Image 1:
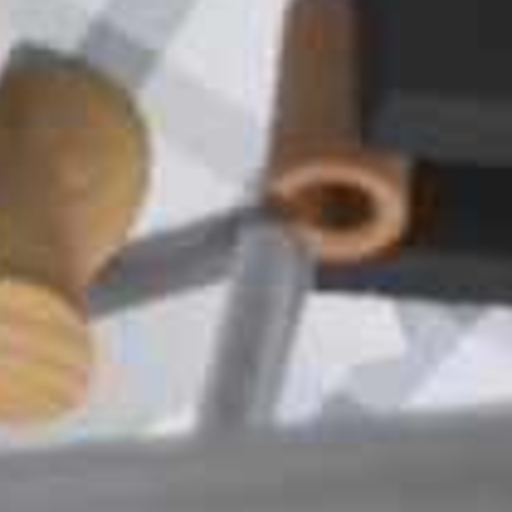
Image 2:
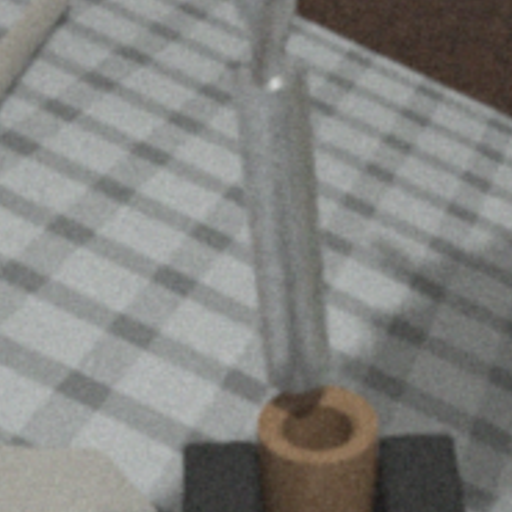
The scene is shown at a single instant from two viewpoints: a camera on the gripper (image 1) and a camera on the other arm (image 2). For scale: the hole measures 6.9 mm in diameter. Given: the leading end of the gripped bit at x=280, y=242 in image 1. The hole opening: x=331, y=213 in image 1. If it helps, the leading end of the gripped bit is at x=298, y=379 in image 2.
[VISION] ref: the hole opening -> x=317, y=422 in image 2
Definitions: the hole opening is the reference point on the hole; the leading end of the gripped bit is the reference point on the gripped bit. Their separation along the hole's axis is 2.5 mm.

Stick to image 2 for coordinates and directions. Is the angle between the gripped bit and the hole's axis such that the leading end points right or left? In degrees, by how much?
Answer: 5° right
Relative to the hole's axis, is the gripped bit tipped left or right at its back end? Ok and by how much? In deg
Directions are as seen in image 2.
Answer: 5° left
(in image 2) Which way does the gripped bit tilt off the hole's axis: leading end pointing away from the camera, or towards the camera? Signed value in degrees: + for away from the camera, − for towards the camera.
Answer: -6
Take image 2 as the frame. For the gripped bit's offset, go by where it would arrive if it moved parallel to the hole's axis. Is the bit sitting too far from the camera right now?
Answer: Yes
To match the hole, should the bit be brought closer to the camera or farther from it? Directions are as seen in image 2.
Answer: Closer
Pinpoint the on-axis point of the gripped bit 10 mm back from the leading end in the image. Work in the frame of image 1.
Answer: x=253, y=350
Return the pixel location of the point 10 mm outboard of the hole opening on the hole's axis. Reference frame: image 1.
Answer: x=320, y=319
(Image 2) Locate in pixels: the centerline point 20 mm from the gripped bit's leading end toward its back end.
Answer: x=280, y=189
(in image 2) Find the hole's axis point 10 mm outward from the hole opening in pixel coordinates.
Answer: x=318, y=339
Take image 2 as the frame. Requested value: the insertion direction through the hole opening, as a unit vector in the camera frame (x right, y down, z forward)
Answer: [0.03, 0.74, 0.67]
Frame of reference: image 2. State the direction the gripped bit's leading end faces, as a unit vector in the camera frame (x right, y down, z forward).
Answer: [0.10, 0.80, 0.59]
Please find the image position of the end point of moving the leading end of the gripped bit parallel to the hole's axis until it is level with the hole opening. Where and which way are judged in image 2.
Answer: x=299, y=399
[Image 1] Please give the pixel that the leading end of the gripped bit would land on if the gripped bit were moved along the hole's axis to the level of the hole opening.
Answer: x=283, y=216
